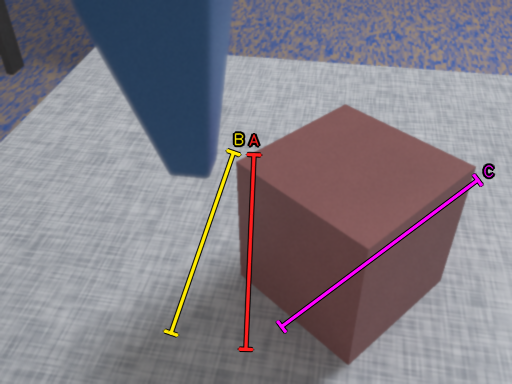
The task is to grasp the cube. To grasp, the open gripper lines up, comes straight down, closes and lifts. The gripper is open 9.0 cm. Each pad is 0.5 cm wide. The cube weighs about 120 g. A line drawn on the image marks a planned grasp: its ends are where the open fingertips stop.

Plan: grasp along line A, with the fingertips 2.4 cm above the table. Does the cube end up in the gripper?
No
